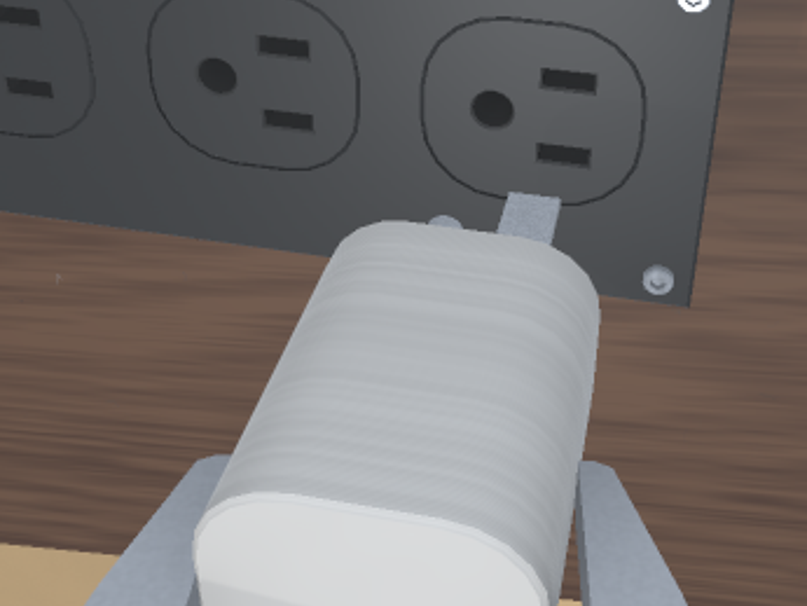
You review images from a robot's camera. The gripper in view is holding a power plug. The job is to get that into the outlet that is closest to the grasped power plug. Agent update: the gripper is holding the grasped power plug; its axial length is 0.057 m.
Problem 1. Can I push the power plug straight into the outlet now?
Yes. It's lined up and straight, so guide it straight in.

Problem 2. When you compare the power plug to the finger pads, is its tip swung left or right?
right
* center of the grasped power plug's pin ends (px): [492, 235]
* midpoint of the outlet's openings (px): [531, 115]
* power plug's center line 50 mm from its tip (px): [390, 558]
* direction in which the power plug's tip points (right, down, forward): [0.17, -0.48, 0.86]
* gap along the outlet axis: 30.8 mm
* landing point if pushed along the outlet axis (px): [530, 114]
